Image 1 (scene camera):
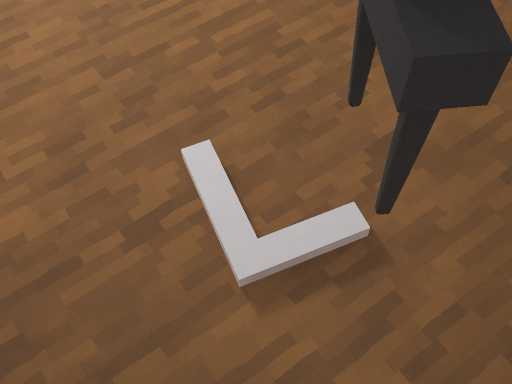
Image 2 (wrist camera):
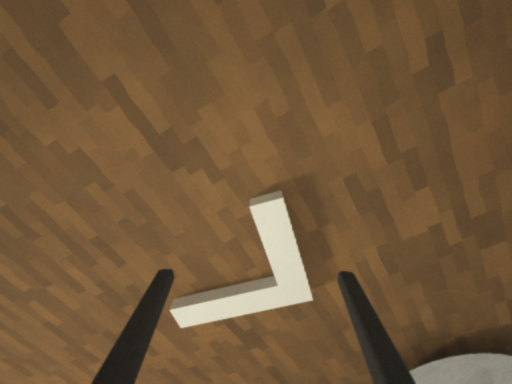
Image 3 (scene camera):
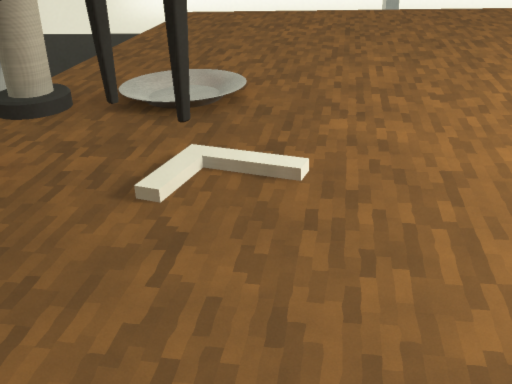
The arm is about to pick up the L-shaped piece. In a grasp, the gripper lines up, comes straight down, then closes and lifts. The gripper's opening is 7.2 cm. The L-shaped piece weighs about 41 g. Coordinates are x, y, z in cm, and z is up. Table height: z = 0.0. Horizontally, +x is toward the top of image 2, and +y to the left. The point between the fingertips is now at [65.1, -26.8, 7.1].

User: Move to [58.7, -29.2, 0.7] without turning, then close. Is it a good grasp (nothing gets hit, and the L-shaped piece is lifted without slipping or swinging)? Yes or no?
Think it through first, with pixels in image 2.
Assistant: Open fingertips: [240, 278] and [334, 279]
Their height above the table: 0.7 cm
Way in: clear.
The fingers overlap it by 0.5 cm from their tips.
Width at the pads: 2.6 cm
Once gripped, the pads press on it about 15° from head-on.
Weight: about 41 g
Center of mass: [254, 278], 2.7 cm horizontally from the middle of where it's gripped
The pads can hold that.
Answer: Yes
